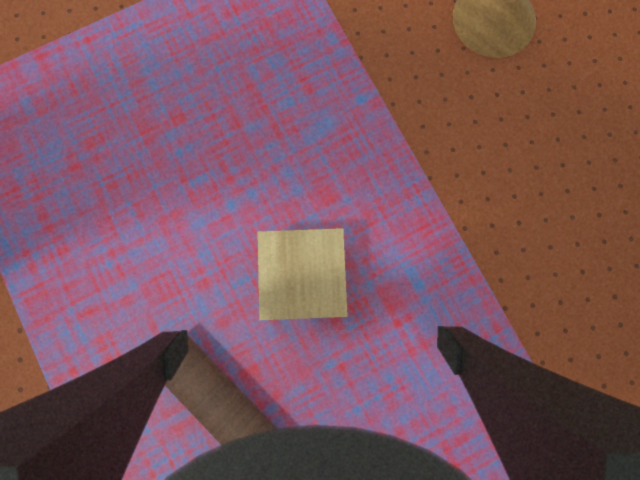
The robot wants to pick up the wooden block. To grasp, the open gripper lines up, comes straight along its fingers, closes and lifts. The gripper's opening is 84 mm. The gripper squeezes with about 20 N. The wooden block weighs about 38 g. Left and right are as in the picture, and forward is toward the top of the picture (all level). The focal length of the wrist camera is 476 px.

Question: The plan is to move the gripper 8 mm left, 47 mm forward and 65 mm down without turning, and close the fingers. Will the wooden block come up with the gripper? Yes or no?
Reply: Yes

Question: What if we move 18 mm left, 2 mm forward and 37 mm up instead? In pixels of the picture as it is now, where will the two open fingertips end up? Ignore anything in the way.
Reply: (82, 340) and (405, 334)

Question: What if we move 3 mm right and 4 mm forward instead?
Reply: (196, 327) and (444, 323)

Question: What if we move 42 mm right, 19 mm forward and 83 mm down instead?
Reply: (312, 293) and (474, 290)

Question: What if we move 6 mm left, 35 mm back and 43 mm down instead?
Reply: (198, 420) and (400, 416)

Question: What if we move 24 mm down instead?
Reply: (204, 337) and (421, 333)

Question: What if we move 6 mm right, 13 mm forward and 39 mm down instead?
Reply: (228, 304) and (426, 300)

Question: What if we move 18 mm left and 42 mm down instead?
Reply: (171, 334) and (369, 331)
